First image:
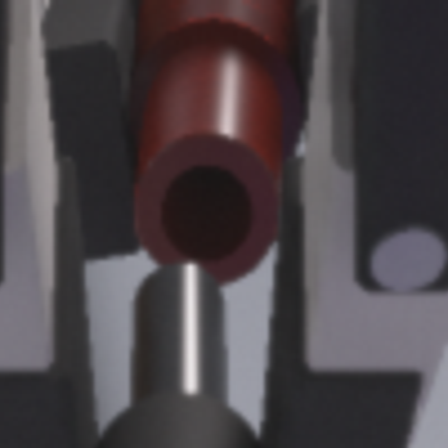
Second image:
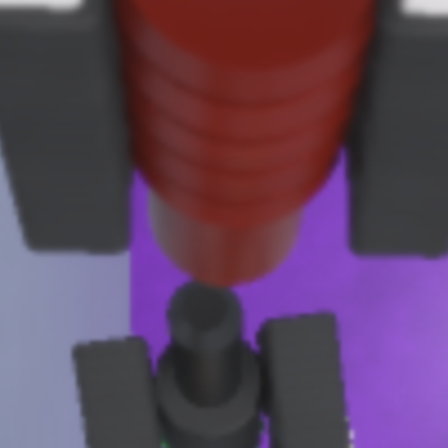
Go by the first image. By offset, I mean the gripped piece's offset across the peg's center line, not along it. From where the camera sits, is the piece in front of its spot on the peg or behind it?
behind
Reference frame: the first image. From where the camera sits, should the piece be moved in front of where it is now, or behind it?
in front
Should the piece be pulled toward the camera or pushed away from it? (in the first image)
pulled
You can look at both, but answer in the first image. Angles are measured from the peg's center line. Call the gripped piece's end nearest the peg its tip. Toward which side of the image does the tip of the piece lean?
Left
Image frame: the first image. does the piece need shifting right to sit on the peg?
no
